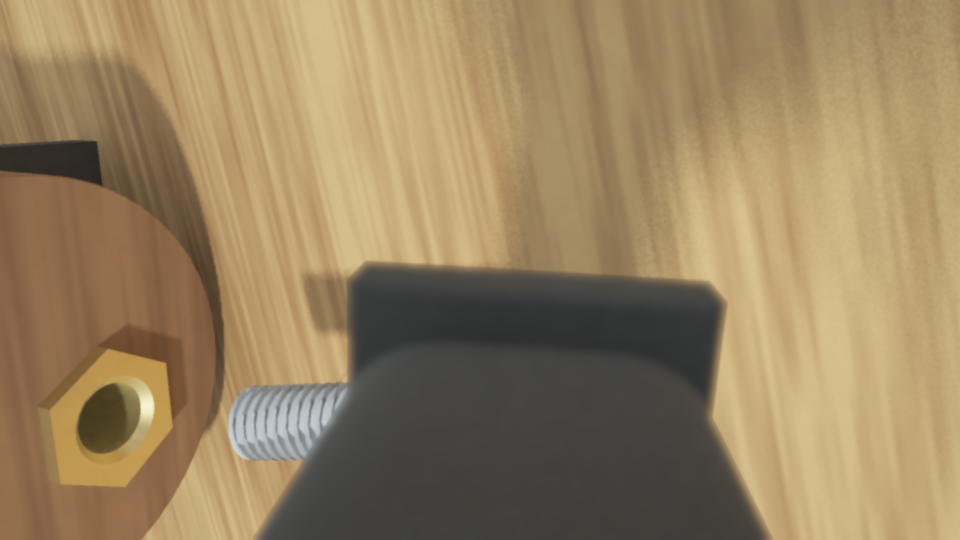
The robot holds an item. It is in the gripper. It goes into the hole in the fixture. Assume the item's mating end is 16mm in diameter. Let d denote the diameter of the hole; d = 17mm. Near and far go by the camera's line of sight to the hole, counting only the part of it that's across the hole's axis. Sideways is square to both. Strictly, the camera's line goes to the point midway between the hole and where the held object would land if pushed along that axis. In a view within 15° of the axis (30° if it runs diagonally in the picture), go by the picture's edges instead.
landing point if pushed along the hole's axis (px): (115, 387)
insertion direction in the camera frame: [-0.90, -0.11, 0.41]
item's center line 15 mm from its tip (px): (312, 421)
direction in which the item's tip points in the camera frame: [-0.93, 0.09, 0.35]
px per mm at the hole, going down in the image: 4.5
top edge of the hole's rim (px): (130, 384)
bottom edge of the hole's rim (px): (102, 455)
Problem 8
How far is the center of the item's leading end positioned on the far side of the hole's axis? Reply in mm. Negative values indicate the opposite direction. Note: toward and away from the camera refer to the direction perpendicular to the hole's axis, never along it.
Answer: -3.8
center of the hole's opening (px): (116, 419)
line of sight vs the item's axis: 52 deg
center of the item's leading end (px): (251, 422)
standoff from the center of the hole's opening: 41.5 mm
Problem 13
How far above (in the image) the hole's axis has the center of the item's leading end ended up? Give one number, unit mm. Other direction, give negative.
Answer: 6.9
